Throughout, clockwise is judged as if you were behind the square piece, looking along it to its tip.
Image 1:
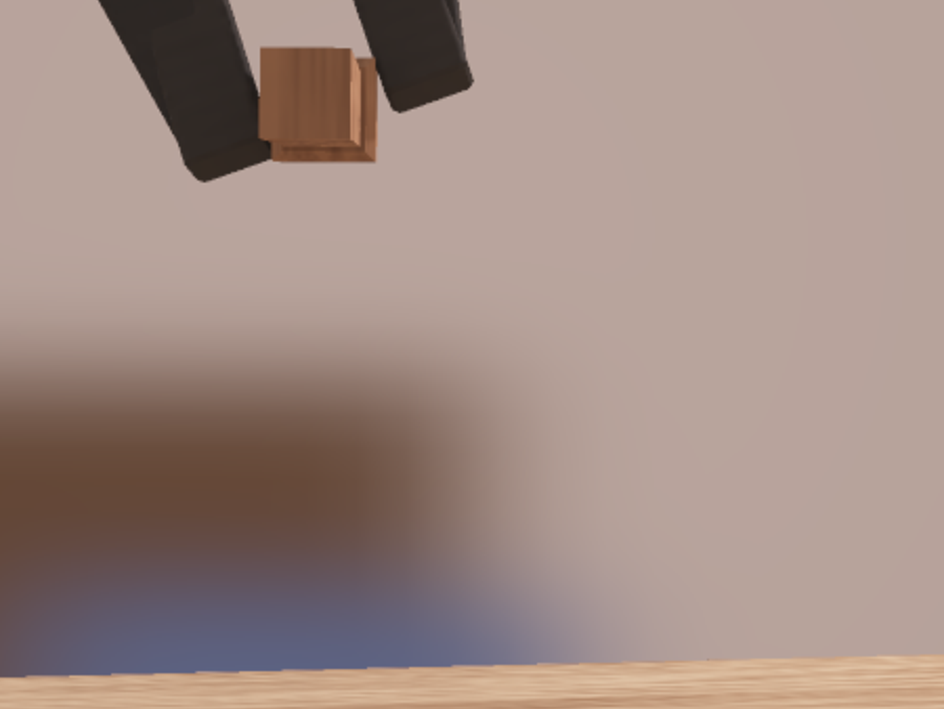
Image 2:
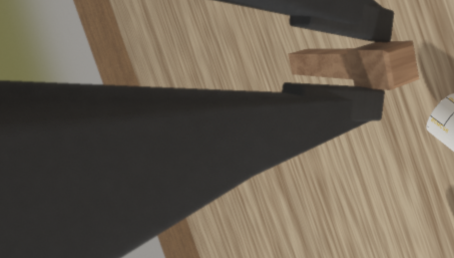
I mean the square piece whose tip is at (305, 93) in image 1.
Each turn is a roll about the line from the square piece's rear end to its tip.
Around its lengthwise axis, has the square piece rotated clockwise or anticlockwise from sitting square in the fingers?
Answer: Anticlockwise
